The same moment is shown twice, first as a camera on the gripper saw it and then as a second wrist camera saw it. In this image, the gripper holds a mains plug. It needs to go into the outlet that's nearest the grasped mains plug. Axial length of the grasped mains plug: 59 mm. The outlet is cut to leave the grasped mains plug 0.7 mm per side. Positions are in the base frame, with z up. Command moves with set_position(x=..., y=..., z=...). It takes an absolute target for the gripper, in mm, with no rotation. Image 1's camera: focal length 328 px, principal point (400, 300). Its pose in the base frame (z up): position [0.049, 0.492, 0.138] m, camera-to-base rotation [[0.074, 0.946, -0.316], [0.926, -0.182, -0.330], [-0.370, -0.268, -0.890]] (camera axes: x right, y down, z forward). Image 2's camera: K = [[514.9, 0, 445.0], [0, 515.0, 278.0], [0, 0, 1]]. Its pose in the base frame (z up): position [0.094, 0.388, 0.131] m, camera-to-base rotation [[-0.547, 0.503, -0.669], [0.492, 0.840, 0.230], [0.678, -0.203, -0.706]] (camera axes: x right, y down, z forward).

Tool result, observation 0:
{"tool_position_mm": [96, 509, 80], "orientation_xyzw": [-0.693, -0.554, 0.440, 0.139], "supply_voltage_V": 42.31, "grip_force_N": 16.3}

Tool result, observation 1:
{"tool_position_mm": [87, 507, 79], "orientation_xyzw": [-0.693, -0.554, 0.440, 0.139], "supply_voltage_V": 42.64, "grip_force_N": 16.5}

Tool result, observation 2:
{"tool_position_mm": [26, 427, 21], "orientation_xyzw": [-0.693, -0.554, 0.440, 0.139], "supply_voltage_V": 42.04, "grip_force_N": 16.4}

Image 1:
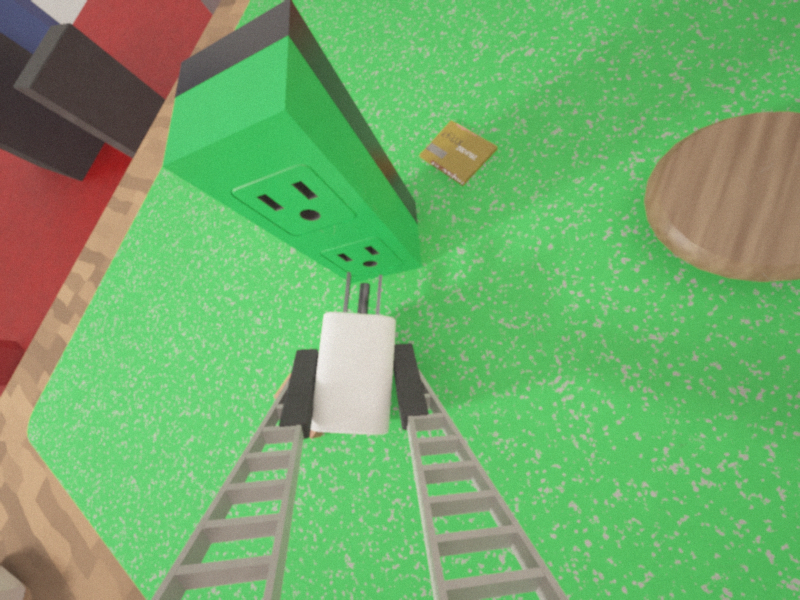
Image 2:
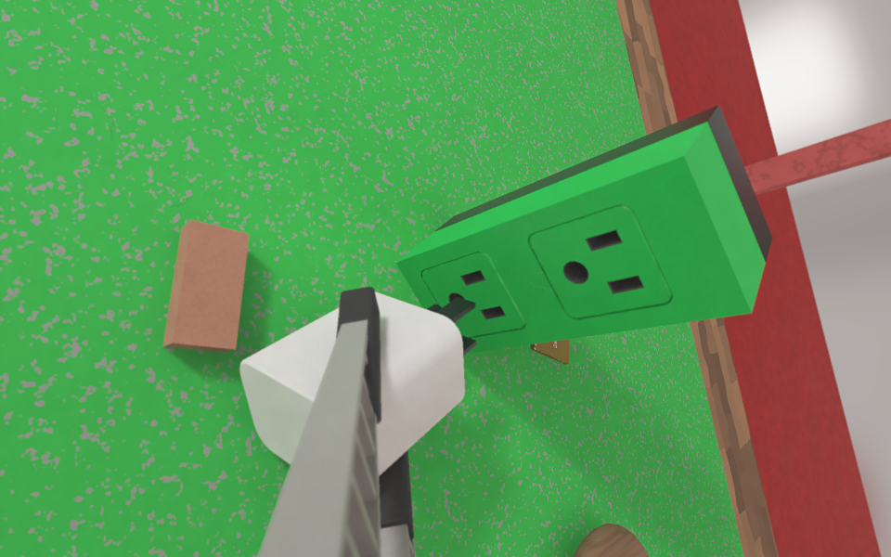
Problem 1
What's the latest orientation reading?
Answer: [-0.693, -0.554, 0.440, 0.139]
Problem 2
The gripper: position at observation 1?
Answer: [87, 507, 79]
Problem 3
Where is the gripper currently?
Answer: [26, 427, 21]
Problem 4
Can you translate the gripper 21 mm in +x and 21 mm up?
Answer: set_position(x=47, y=427, z=42)
